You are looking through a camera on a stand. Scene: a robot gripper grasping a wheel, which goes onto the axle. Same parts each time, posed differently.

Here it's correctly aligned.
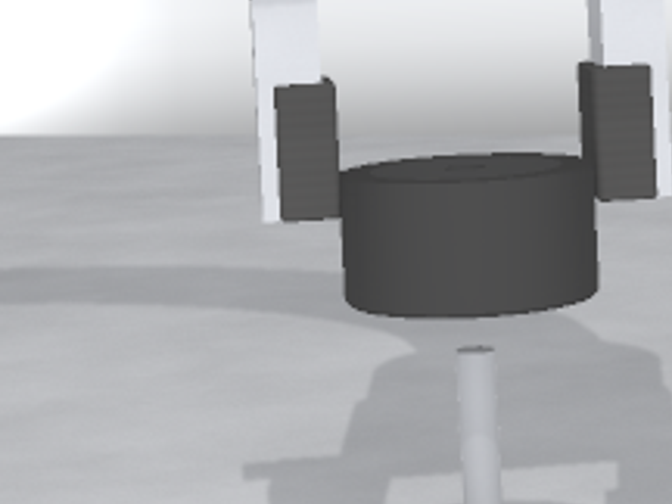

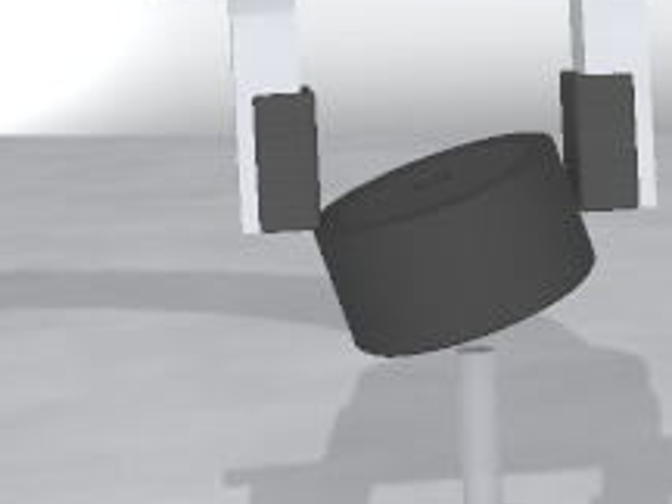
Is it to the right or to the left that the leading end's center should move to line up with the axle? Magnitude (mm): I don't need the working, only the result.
0.6 mm left
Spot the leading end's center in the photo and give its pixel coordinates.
[476, 302]
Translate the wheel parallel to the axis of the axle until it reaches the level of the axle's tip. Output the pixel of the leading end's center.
[478, 352]

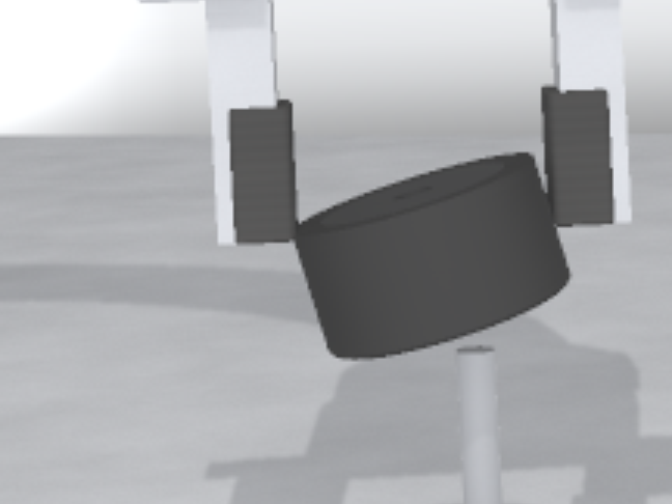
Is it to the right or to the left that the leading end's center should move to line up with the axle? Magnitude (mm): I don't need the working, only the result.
3.7 mm right
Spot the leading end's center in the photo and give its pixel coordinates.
[450, 315]
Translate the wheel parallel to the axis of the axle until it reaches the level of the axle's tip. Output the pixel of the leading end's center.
[452, 348]

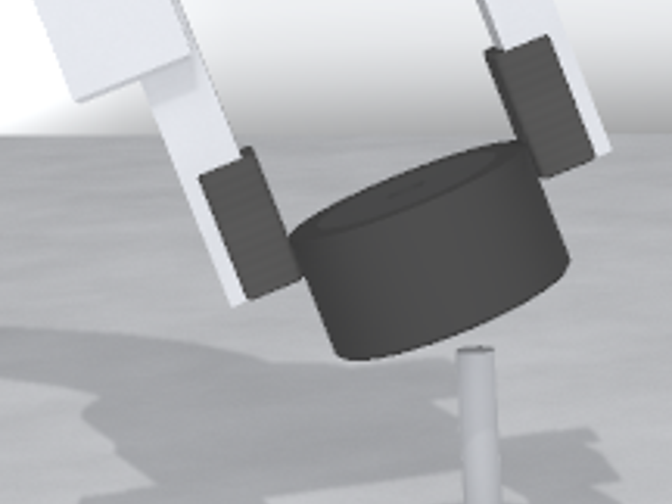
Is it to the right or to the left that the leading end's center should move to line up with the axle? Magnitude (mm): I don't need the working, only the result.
3.2 mm right
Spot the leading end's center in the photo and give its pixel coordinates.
[453, 308]
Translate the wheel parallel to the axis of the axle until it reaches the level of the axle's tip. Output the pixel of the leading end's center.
[456, 348]

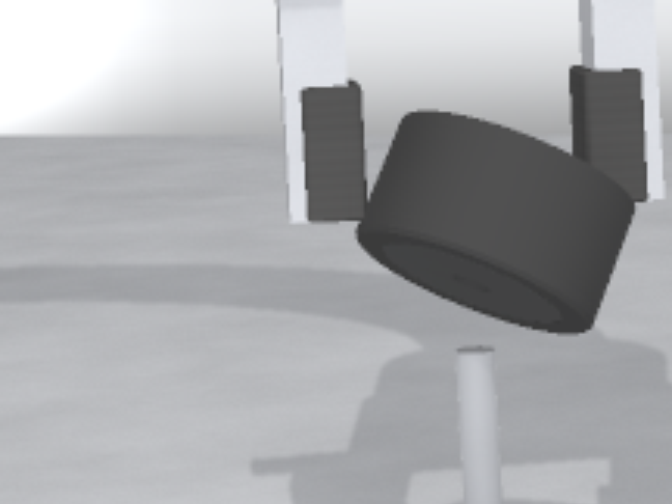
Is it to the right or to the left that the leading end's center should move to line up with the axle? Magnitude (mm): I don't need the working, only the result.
0.0 mm
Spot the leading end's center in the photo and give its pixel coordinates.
[471, 284]
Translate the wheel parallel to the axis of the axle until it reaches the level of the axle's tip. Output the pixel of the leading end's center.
[475, 349]

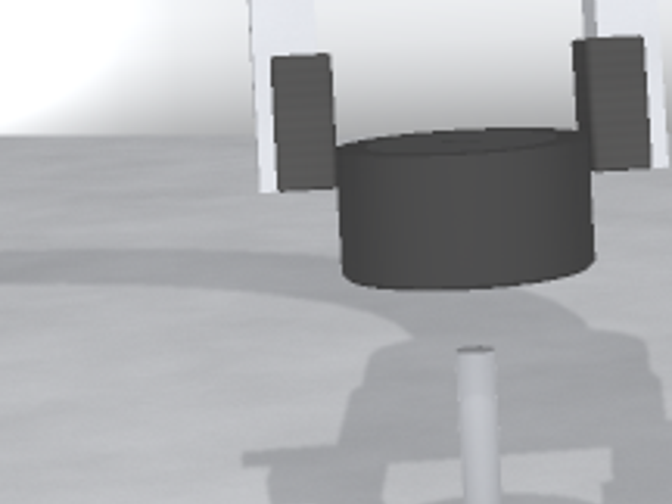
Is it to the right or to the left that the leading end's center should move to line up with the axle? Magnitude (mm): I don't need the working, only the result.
0.3 mm right
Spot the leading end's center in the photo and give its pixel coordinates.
[468, 270]
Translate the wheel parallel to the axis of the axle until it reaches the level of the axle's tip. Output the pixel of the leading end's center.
[472, 347]

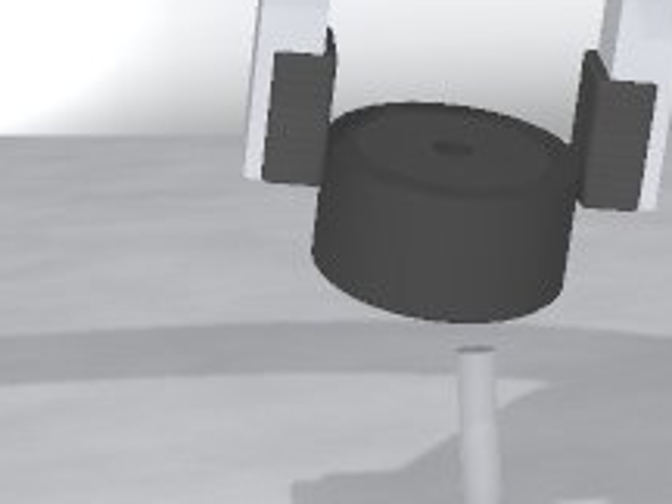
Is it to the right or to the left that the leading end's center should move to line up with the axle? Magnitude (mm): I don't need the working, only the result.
5.7 mm right
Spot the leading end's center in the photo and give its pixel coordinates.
[437, 268]
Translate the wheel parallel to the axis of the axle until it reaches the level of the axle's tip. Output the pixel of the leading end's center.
[441, 349]

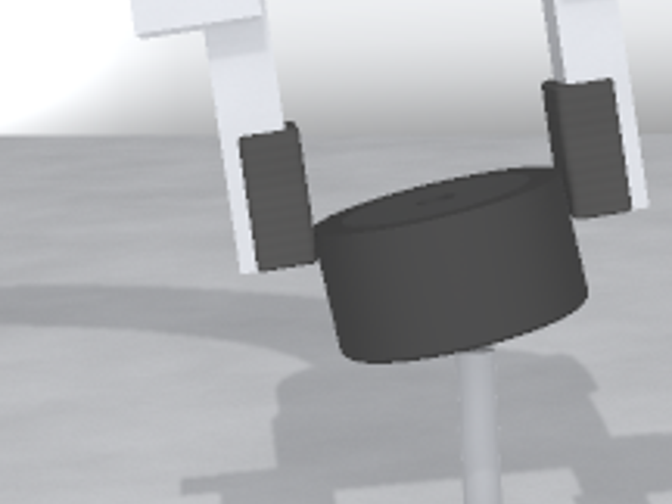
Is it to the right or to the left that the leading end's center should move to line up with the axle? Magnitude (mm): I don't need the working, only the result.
1.4 mm right
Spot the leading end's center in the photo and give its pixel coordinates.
[465, 325]
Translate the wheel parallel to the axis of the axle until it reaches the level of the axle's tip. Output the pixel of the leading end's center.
[466, 350]
